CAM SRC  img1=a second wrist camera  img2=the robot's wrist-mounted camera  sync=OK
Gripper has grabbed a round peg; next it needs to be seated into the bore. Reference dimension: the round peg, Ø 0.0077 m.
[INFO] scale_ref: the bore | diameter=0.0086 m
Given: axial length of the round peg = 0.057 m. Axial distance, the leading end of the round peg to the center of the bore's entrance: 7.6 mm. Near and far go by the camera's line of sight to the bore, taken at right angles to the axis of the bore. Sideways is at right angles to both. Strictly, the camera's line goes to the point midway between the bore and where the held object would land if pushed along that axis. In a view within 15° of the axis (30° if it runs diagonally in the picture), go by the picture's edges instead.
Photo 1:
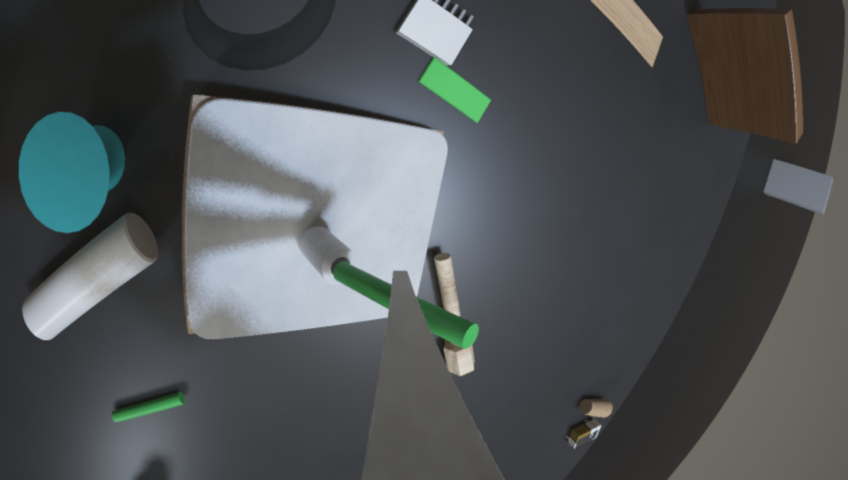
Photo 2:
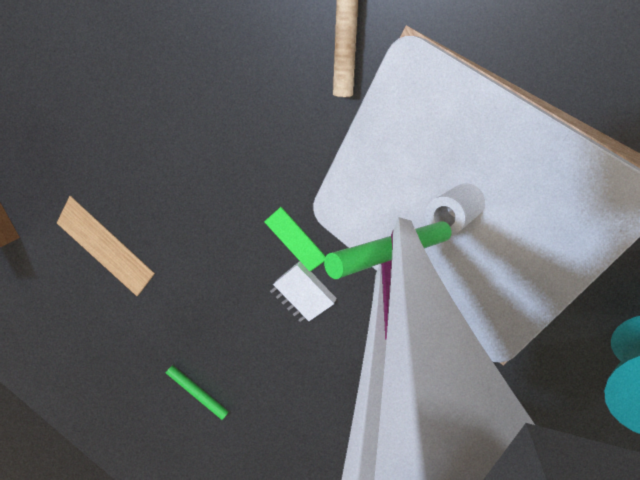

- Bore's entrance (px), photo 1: (340, 267)
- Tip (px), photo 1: (341, 271)
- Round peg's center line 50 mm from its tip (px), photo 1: (451, 327)
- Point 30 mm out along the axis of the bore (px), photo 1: (379, 303)
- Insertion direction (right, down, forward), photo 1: [-0.59, -0.34, 0.74]
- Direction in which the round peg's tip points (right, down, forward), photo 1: [-0.76, -0.27, 0.60]
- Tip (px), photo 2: (442, 231)
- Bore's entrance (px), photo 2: (444, 216)
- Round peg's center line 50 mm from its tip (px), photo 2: (349, 261)
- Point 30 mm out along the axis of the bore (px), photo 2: (413, 239)
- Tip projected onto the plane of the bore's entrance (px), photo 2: (449, 226)
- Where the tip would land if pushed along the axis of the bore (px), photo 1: (333, 263)

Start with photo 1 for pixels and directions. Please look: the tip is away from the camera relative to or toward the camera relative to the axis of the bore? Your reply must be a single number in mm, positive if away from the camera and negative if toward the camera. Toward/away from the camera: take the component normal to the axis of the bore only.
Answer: -4

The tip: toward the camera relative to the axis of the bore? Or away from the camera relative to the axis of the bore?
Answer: Toward

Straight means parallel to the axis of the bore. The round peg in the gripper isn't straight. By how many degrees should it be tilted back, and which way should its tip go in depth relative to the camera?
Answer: 7.3°, tip away from the camera

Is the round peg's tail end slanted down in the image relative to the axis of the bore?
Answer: No

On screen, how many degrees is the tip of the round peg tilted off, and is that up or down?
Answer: 11.2°, down
